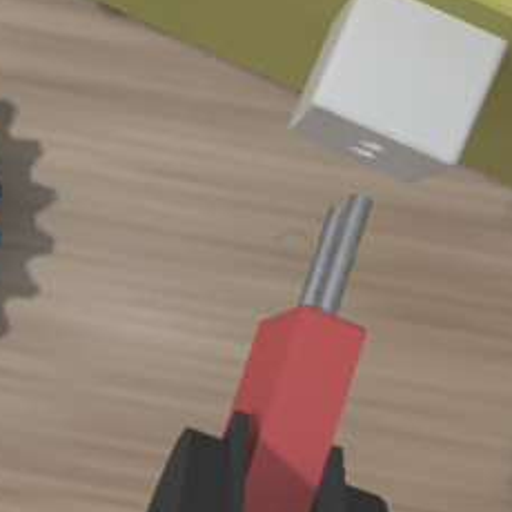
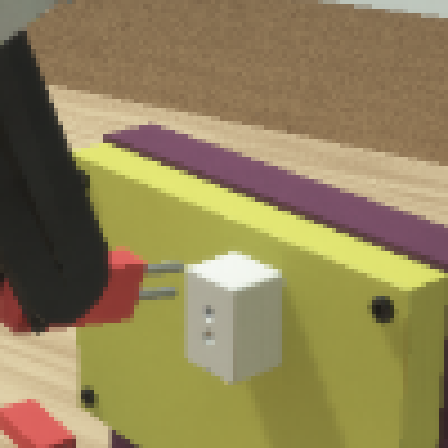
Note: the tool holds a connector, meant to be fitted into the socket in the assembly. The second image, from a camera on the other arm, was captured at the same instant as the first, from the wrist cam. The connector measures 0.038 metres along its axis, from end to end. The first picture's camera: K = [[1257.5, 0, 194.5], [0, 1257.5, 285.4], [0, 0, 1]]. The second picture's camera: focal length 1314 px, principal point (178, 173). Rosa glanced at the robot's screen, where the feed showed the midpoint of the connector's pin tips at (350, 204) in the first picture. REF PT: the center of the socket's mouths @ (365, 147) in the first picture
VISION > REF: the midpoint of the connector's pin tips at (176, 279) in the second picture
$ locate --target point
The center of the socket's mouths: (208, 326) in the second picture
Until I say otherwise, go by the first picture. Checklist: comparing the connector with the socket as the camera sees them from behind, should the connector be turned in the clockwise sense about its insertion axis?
No
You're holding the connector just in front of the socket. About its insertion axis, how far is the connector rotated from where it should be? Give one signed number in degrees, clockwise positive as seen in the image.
+9.0°
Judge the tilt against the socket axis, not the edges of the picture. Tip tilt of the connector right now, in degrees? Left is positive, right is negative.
+5.2°
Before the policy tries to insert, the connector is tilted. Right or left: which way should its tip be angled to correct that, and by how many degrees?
Right, 5.2 degrees
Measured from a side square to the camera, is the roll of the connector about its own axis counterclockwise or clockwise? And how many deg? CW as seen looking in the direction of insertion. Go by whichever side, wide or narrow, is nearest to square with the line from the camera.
17.6° clockwise
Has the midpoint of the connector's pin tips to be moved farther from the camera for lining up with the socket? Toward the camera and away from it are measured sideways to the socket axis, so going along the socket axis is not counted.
Yes
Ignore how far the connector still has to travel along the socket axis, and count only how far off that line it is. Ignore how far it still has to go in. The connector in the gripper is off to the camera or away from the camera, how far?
To the camera, 11.4 mm.
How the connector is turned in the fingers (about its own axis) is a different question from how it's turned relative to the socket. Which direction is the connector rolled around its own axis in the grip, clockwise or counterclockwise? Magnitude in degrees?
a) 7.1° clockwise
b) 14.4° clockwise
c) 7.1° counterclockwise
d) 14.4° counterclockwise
a
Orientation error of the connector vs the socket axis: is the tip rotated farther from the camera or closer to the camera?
Farther
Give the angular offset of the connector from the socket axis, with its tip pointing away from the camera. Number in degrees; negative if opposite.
11.5
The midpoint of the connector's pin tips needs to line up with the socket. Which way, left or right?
Left
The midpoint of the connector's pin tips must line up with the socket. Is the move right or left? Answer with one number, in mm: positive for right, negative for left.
-0.9
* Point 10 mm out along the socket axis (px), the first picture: (324, 240)
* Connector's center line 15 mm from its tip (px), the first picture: (300, 360)
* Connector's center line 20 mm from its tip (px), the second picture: (94, 287)
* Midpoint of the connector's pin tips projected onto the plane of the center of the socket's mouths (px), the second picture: (206, 269)
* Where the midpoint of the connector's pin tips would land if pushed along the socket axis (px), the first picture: (382, 130)
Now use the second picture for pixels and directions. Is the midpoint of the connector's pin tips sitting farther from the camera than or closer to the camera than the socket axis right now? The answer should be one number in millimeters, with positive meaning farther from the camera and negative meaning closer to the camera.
-5.3
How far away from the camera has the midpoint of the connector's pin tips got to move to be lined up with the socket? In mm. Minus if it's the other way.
5.3
